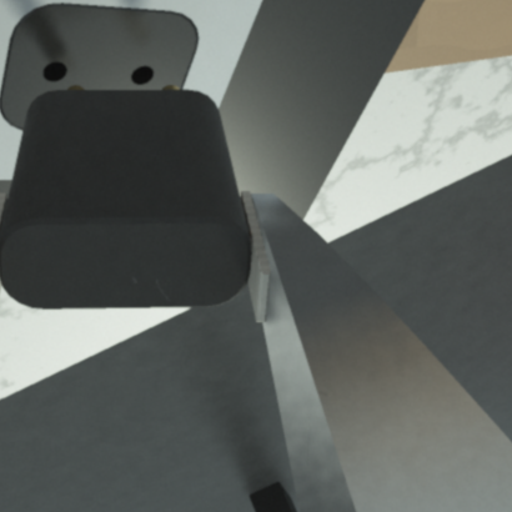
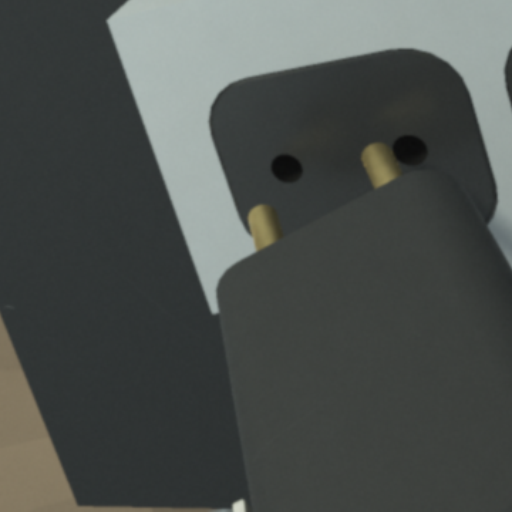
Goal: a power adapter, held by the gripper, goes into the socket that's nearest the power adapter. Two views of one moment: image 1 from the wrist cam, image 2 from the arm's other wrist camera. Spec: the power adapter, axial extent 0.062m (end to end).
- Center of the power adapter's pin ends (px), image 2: [318, 184]
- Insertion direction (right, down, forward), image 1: [-0.30, -0.73, 0.61]
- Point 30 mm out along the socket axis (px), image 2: [309, 268]
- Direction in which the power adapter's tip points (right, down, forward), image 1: [-0.04, -0.53, 0.85]
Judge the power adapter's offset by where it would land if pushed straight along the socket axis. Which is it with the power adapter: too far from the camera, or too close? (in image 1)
Too far from the camera, 2 mm.
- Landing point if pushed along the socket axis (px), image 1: [114, 73]
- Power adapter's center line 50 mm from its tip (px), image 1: [124, 222]
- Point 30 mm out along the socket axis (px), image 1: [141, 174]
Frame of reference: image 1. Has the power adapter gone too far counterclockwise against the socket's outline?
Yes
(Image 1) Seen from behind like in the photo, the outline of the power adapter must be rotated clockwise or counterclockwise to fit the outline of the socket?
clockwise
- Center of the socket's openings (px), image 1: [99, 73]
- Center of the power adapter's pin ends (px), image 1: [123, 94]
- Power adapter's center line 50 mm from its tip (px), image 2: [423, 478]
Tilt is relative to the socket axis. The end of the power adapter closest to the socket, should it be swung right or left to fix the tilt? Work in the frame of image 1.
It should be swung left.
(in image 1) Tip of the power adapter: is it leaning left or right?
Right.
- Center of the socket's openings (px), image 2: [346, 159]
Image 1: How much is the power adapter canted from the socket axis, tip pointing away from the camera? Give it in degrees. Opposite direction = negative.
+22
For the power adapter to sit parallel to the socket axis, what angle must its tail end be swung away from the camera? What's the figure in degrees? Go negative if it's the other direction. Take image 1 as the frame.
+22
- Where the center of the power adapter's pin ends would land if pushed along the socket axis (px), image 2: [326, 163]
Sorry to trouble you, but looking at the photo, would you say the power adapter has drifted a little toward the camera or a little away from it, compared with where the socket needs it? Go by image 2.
away
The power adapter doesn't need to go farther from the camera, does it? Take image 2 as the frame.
No, it doesn't.
